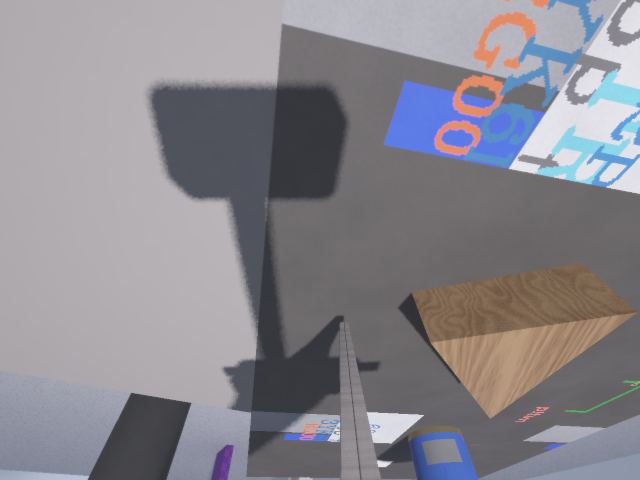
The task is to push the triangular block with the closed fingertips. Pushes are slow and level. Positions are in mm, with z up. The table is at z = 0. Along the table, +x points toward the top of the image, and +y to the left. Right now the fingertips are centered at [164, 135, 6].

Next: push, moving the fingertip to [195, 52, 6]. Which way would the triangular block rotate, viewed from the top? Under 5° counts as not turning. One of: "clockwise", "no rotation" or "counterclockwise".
clockwise
